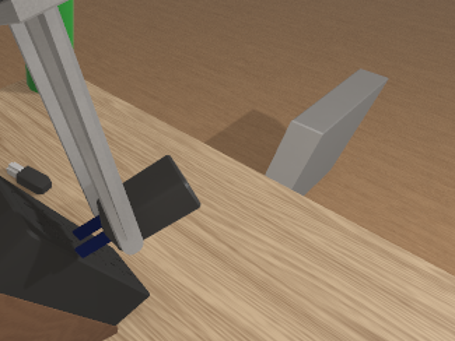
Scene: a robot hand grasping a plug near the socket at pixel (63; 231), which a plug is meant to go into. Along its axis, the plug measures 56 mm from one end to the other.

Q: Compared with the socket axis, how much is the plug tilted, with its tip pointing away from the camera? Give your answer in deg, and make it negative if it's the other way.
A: 8

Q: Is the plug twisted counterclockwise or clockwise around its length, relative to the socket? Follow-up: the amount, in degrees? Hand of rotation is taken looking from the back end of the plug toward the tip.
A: clockwise, 24°

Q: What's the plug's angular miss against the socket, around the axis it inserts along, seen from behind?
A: 24 degrees clockwise

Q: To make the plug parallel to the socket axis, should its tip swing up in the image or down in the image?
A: down

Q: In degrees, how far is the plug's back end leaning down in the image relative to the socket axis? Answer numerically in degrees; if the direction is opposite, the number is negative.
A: 11

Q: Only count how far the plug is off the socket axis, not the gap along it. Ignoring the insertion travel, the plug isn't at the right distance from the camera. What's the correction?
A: Move it farther from the camera.

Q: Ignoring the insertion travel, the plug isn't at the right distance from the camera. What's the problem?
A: It's too close to the camera.

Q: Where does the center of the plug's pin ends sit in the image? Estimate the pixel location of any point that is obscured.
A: (76, 244)

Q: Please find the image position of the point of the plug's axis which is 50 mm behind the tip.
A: (171, 187)

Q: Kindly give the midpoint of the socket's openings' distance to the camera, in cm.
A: 20.2 cm

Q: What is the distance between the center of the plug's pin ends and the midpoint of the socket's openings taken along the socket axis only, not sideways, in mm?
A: 3 mm

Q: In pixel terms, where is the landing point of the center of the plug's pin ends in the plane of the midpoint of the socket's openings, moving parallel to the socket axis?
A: (71, 249)
